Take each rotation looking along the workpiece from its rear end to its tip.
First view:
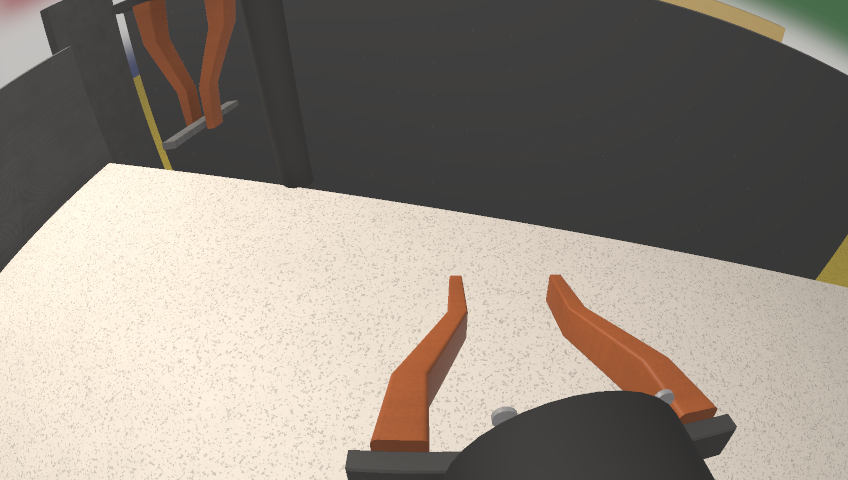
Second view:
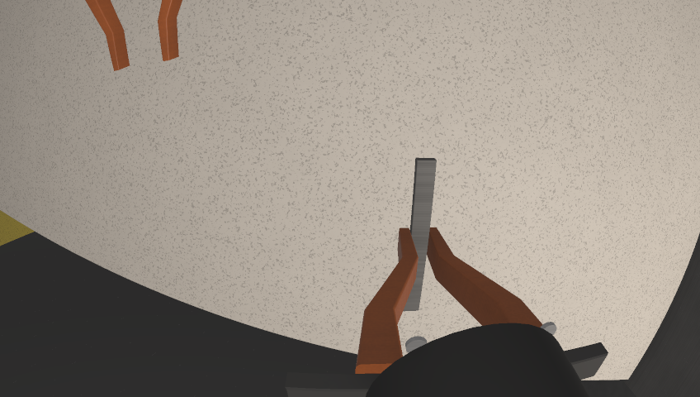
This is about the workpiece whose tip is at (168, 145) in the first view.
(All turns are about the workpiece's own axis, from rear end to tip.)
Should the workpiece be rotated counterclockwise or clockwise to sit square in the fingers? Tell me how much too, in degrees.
0°
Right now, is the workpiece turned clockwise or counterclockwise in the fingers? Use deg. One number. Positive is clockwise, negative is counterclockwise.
0
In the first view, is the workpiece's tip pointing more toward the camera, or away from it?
Toward
